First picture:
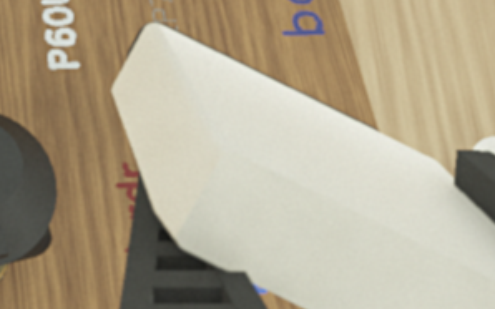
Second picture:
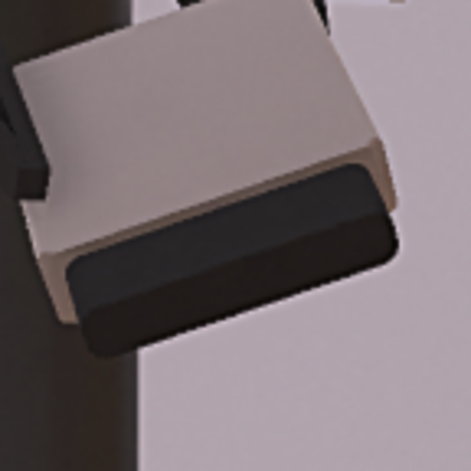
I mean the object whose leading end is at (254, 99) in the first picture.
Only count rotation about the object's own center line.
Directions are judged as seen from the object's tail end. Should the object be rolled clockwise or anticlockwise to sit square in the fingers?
Anticlockwise
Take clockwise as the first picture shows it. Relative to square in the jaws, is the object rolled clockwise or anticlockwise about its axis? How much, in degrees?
Clockwise, 26°
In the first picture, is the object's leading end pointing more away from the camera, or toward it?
Away
